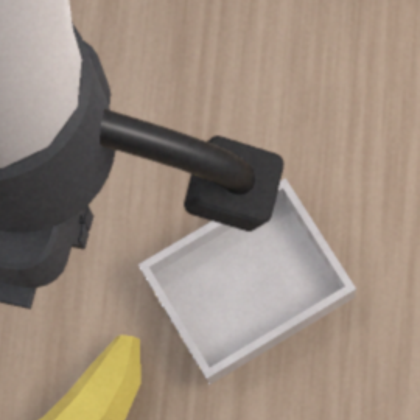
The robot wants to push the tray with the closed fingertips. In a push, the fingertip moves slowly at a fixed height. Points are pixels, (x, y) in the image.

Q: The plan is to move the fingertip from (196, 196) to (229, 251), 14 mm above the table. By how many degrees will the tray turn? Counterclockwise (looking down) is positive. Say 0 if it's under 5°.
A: 0
